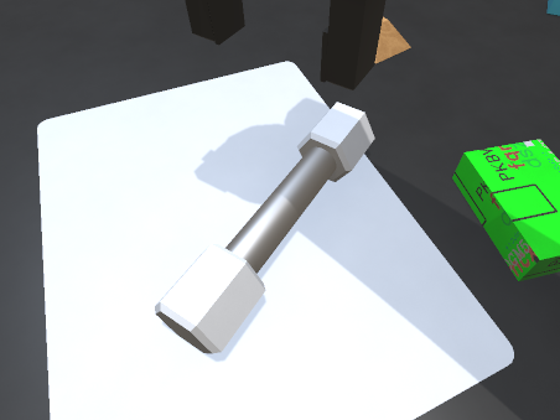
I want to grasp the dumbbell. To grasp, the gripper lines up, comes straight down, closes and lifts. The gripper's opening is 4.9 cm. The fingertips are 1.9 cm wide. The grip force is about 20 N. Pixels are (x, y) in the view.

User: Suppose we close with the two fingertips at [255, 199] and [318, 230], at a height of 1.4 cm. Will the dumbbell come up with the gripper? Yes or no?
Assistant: Yes
